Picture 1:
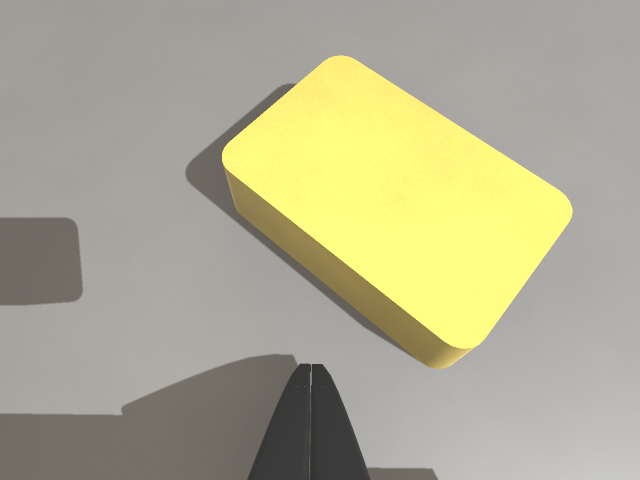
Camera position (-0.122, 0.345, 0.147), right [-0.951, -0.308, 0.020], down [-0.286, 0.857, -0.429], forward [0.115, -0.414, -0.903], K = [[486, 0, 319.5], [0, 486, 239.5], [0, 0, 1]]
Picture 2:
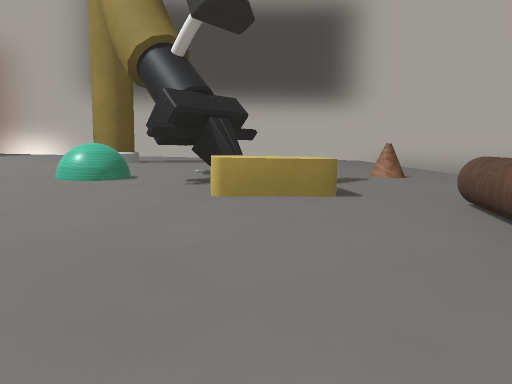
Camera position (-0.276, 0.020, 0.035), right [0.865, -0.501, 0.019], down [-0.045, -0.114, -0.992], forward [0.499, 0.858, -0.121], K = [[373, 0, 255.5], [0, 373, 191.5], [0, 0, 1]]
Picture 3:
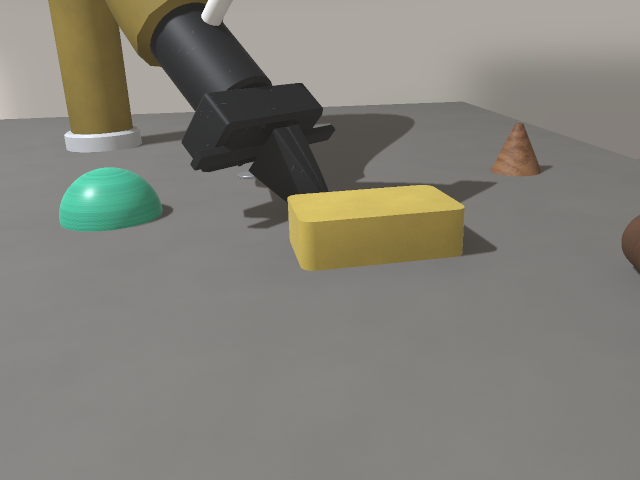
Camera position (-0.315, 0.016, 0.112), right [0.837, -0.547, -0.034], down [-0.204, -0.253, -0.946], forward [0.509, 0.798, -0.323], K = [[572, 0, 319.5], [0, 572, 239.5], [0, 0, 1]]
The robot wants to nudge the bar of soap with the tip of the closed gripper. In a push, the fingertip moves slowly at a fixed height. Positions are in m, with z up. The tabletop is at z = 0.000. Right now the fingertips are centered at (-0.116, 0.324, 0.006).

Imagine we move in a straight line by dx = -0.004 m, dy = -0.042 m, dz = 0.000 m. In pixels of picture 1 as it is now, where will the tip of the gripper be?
(363, 259)

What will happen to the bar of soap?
It slides along with almost no turn.
